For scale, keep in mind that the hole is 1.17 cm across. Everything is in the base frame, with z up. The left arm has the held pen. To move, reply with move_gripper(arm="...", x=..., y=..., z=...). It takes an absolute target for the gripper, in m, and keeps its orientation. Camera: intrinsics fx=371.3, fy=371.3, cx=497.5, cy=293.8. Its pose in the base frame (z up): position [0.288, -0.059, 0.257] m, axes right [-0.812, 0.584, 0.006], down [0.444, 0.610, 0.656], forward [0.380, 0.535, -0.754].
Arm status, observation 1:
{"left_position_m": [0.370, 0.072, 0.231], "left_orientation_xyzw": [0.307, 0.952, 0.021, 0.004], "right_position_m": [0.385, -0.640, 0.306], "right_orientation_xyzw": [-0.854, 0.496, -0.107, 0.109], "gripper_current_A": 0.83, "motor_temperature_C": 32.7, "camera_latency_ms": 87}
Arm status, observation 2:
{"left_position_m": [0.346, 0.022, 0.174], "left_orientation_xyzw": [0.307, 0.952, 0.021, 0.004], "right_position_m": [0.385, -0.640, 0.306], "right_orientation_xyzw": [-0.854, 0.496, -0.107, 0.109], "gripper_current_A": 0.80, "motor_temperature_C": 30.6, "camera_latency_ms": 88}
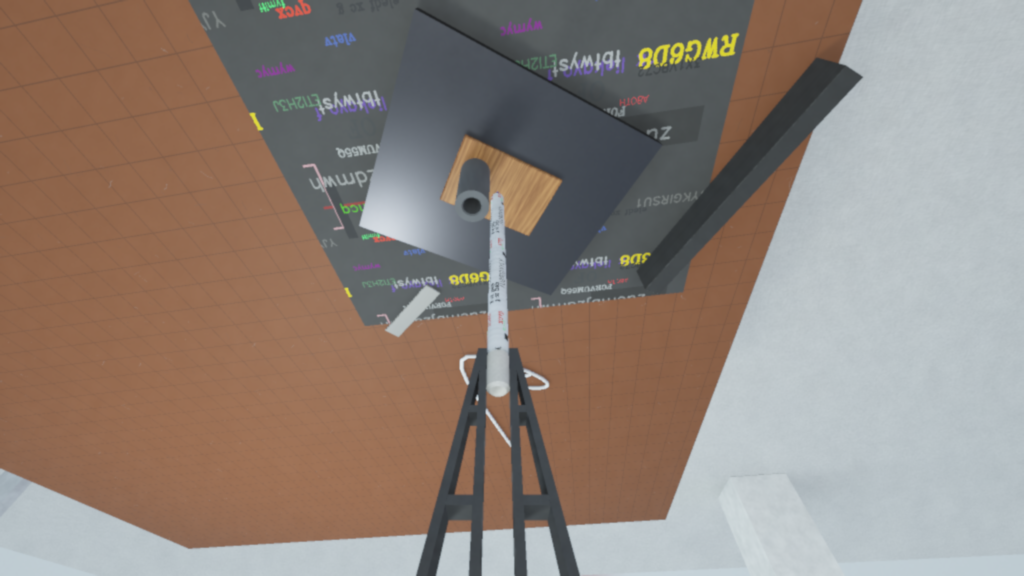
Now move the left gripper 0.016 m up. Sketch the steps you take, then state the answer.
Now at [0.346, 0.022, 0.174]
Move by [0.000, 0.000, 0.016]
x: 0.346 + 0.000 = 0.346
y: 0.022 + 0.000 = 0.022
z: 0.174 + 0.016 = 0.190
=> move_gripper(arm="left", x=0.346, y=0.022, z=0.190)

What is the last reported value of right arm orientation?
[-0.854, 0.496, -0.107, 0.109]

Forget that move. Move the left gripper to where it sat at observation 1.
move_gripper(arm="left", x=0.370, y=0.072, z=0.231)
